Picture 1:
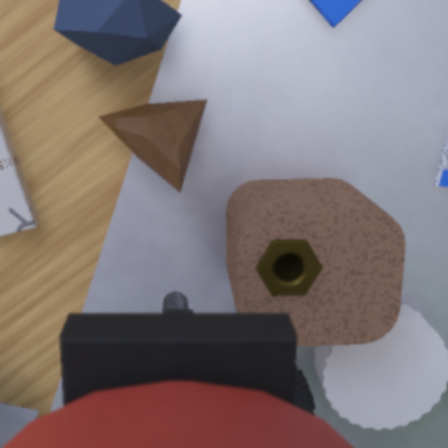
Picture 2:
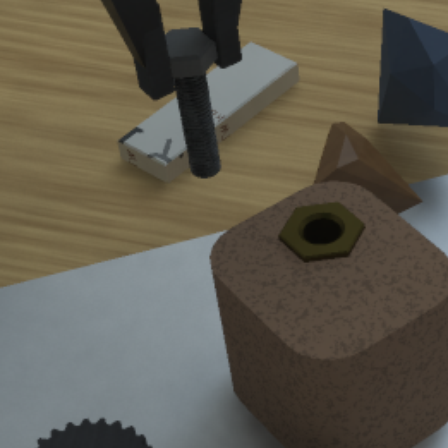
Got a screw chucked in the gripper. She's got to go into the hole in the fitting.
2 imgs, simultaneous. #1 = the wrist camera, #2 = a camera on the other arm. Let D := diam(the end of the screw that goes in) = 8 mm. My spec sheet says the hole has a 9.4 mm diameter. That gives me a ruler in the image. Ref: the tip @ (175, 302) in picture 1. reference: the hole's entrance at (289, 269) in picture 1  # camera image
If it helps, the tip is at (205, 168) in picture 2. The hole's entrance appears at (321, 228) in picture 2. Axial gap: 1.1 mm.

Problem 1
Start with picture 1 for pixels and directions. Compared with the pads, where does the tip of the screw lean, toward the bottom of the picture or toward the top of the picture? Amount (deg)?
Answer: Hard to tell from this view: probably between 24° up and 14° down. I'd look again from closer, or from another side.
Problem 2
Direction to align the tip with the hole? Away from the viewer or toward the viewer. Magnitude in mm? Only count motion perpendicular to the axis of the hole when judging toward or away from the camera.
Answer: toward, 2.4 mm
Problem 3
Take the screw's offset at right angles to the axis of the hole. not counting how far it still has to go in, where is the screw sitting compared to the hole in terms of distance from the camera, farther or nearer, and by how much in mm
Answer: farther, 2.4 mm
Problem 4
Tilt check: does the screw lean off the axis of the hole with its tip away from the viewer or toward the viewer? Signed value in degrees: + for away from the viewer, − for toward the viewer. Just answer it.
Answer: 0
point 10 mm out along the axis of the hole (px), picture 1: (295, 281)
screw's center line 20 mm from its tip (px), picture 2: (195, 106)
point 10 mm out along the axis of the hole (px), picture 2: (318, 197)
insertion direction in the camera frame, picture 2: [0.05, 0.69, 0.73]
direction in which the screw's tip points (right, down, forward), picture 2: [0.05, 0.69, 0.73]
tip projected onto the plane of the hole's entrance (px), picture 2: (206, 172)
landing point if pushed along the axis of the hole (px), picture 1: (175, 301)
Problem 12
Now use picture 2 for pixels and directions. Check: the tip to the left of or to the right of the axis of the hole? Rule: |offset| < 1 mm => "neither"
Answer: left
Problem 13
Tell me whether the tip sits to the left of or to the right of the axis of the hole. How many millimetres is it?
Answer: left, 26.2 mm
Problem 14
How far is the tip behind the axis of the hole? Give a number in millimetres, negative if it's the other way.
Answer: 26.3
